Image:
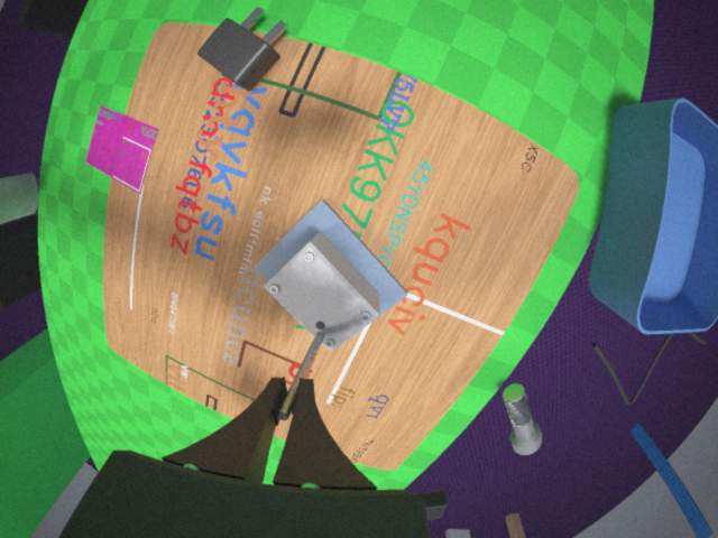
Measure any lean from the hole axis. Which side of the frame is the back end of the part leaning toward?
Left

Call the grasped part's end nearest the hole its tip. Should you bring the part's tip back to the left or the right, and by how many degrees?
The left, 4°

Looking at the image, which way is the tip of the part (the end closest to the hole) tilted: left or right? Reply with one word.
right

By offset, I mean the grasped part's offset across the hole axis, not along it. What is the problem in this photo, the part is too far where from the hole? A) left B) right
B

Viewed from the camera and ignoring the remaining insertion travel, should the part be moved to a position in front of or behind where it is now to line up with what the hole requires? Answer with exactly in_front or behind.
in_front

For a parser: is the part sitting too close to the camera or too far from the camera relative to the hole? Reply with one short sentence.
It is too far from the camera.

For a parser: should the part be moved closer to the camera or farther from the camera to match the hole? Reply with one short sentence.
It should be moved closer to the camera.
